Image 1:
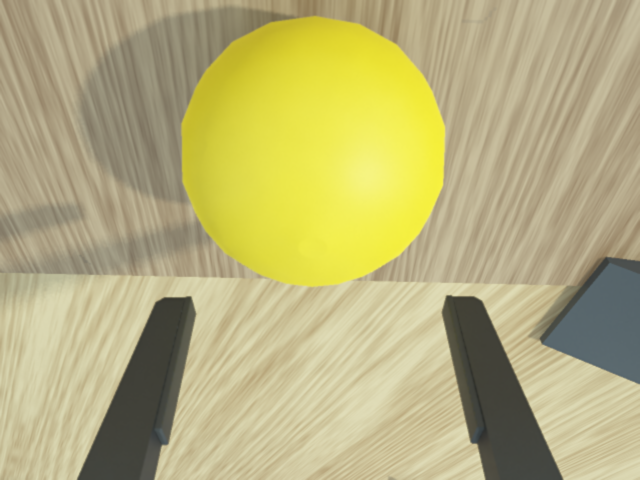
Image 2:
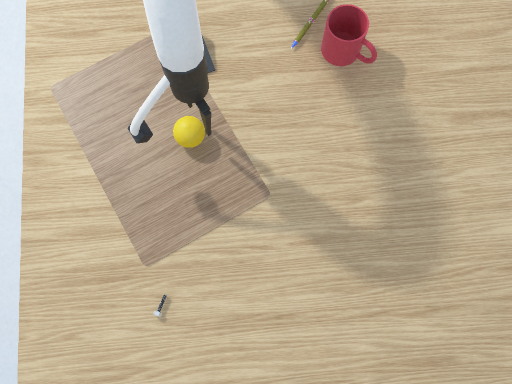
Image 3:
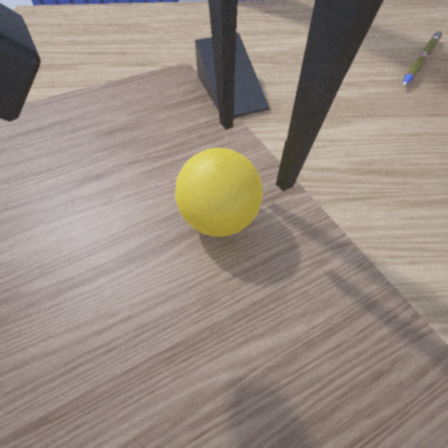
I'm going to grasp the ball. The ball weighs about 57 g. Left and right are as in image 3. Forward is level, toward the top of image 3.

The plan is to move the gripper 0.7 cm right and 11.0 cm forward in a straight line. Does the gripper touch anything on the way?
No
